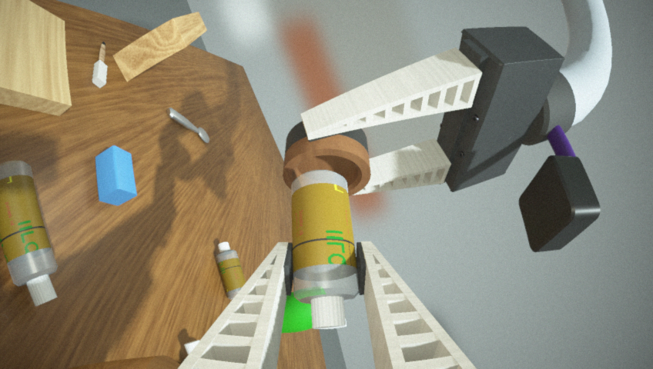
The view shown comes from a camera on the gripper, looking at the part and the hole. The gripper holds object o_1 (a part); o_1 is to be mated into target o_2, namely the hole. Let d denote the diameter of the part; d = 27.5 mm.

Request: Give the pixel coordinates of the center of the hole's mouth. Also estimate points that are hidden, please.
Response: (326, 177)

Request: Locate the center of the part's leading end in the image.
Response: (318, 183)

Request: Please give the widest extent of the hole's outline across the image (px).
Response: 63 px

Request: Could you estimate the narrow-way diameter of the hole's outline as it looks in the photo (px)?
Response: 36 px

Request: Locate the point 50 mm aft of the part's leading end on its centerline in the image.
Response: (326, 282)

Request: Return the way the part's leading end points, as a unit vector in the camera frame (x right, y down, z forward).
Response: [-0.07, -0.84, 0.53]

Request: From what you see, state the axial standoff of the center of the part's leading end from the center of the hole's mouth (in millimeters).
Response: 11.8 mm

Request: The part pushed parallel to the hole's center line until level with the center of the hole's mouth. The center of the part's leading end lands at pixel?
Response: (319, 164)

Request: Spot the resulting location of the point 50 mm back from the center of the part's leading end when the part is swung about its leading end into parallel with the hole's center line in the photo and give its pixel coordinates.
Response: (318, 282)

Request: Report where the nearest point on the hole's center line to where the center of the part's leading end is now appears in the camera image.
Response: (327, 195)

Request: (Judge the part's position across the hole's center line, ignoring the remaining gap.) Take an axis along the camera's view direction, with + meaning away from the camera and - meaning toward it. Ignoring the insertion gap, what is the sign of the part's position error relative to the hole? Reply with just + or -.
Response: -

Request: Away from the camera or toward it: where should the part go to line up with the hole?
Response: Away from it

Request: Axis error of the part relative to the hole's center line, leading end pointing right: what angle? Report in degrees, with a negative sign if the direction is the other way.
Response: -4

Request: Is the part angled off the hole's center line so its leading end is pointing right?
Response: no

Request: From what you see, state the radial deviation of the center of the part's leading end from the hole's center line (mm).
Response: 12.5 mm
